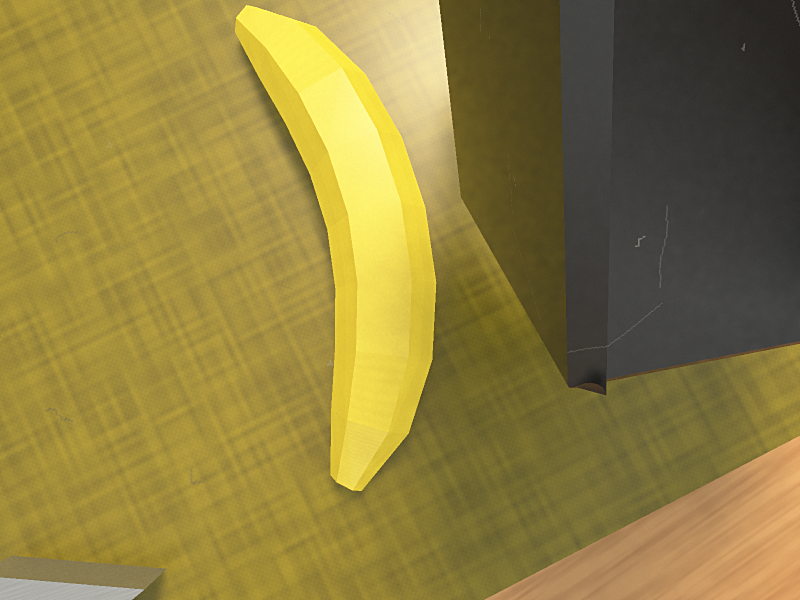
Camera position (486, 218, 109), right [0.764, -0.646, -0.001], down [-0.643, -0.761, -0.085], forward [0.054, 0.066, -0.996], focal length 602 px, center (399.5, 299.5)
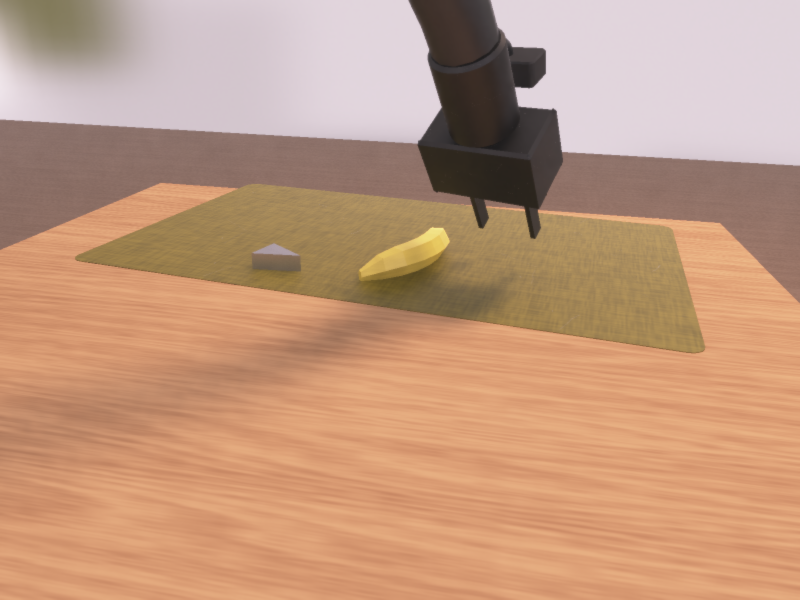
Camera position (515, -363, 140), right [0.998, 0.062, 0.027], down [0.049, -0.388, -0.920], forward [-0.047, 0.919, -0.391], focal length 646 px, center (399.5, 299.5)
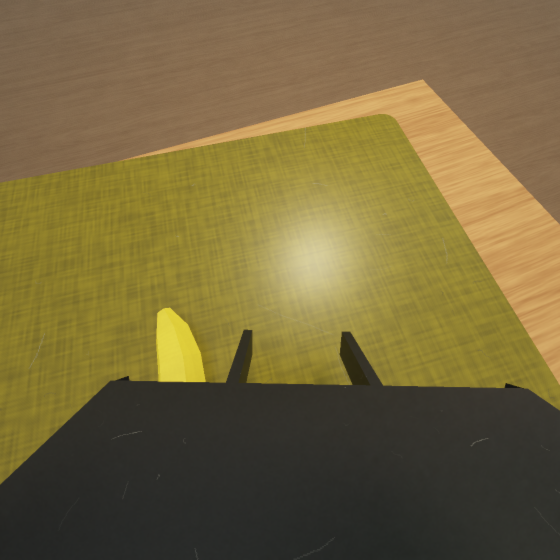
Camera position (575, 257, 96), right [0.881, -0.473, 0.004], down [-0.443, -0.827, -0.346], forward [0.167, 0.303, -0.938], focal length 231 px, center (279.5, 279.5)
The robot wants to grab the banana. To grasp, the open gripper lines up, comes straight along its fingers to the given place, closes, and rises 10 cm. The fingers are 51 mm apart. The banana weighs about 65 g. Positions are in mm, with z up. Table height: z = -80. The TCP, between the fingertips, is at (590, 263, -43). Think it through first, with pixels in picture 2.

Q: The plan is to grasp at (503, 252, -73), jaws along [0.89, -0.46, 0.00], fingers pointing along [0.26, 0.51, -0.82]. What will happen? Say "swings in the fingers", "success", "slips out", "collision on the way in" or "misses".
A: Open fingertips: (399, 251) and (443, 261)
Their height above the table: 7 mm
Way in: clear.
The fingers overlap it by 28 mm from their tips.
Width at the pads: 30 mm
Once gripped, the pads press on it head-on.
Weight: about 65 g
Center of mass: (418, 251)
The pads can hold that.
Answer: success
